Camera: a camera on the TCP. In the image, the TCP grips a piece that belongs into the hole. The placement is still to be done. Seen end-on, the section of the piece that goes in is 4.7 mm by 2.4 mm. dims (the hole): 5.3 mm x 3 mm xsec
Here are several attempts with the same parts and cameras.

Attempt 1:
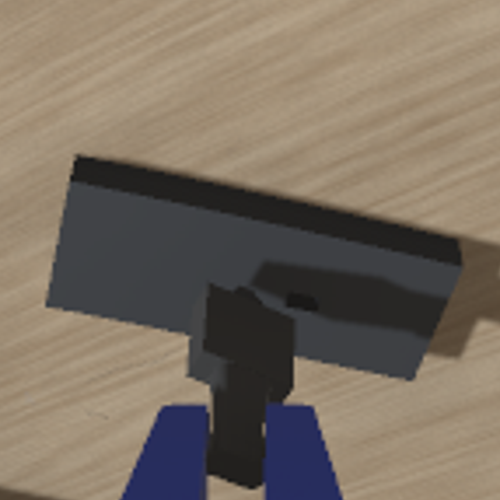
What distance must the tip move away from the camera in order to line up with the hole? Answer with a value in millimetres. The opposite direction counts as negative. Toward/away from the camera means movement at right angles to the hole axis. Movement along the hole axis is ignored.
3
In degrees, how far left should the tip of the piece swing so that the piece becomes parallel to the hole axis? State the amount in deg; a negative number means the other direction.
0
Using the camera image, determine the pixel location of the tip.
[244, 290]
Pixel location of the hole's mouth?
[302, 302]
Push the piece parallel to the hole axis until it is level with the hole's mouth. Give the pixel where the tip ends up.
[245, 283]
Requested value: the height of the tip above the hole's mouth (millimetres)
2

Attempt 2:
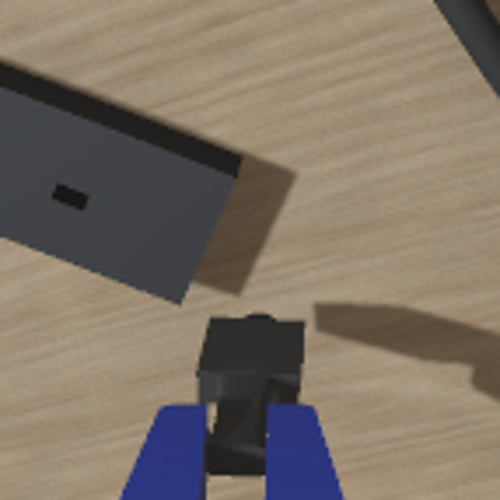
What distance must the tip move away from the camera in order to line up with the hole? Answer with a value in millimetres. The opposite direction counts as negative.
-10
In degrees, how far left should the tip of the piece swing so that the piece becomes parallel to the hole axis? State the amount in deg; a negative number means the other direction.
0
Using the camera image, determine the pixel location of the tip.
[260, 316]
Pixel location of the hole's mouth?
[70, 197]
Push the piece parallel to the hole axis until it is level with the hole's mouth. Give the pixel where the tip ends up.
[260, 315]
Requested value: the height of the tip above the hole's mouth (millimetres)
0

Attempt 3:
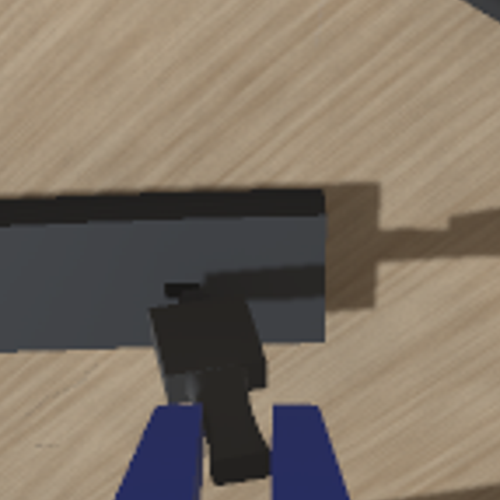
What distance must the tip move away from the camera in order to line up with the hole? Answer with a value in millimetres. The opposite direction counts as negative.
0
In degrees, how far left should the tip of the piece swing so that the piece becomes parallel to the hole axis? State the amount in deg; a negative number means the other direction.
-11
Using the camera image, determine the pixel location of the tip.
[190, 292]
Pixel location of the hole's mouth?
[182, 290]
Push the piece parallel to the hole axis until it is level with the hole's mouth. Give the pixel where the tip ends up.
[190, 291]
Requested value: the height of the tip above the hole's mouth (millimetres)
0

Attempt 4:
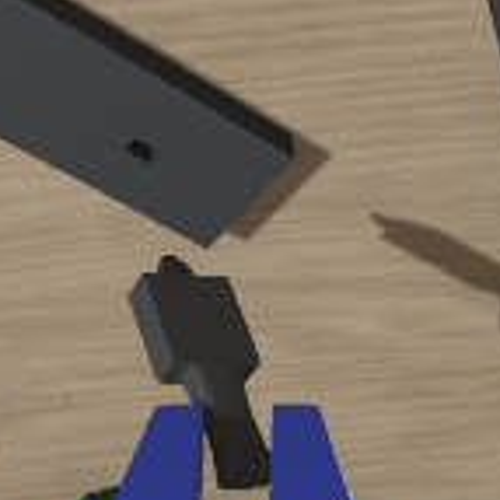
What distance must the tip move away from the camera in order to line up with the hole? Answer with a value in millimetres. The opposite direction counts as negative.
2
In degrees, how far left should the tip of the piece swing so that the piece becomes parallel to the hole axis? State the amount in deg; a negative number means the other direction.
-15
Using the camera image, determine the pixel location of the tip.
[167, 257]
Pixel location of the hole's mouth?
[143, 151]
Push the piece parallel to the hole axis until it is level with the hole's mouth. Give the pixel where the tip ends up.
[164, 139]
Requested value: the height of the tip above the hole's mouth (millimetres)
29

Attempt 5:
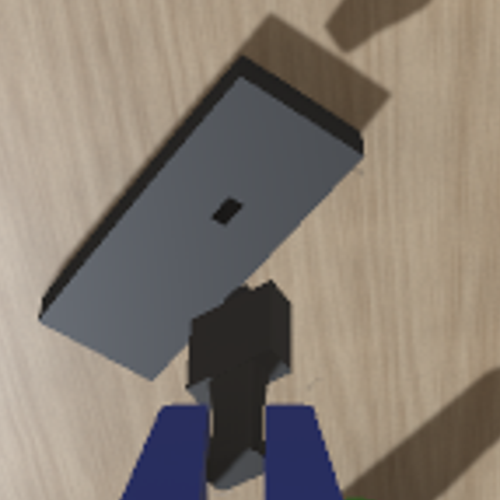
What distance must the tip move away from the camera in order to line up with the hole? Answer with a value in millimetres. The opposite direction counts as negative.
-1
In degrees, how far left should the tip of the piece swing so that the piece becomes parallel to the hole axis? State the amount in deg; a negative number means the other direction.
0
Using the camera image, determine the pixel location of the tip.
[241, 288]
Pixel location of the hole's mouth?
[227, 211]
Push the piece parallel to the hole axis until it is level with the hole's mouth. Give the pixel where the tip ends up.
[243, 214]
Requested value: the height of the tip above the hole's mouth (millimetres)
19

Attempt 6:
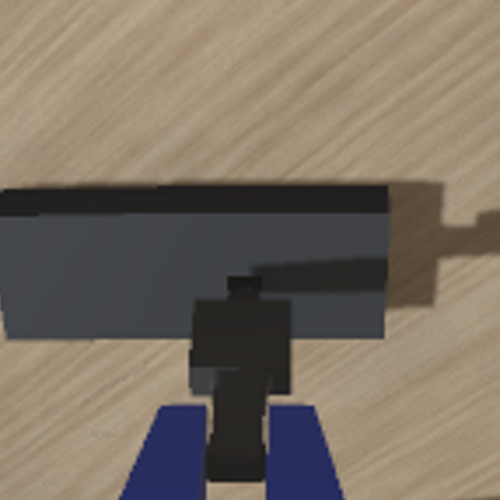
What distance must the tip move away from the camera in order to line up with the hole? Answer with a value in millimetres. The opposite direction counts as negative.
0
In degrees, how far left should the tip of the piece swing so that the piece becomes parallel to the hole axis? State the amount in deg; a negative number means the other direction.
0
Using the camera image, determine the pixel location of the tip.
[244, 290]
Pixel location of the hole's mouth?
[244, 283]
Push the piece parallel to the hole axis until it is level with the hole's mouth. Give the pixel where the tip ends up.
[244, 283]
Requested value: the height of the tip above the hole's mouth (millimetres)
2

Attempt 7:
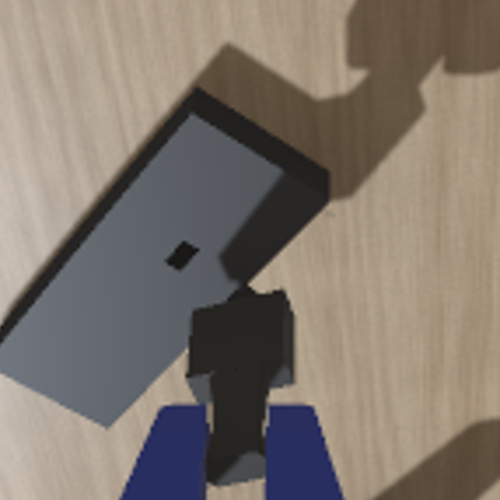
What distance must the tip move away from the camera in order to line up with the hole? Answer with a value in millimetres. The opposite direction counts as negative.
-5
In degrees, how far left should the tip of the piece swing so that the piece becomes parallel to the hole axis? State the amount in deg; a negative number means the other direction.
-1
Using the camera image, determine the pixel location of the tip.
[244, 290]
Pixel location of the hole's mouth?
[181, 256]
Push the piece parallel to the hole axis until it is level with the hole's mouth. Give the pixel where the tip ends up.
[244, 289]
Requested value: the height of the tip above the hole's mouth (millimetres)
0

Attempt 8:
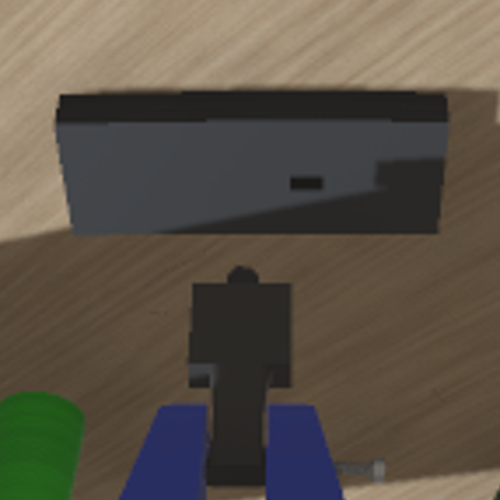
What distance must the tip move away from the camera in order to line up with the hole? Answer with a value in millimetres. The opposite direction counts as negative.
-1
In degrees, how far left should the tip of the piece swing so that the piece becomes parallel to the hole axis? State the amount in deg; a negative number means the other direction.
0
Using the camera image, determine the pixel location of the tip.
[243, 269]
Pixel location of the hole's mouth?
[306, 184]
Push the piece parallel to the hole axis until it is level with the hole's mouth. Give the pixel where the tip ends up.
[246, 186]
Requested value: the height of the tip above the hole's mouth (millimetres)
18
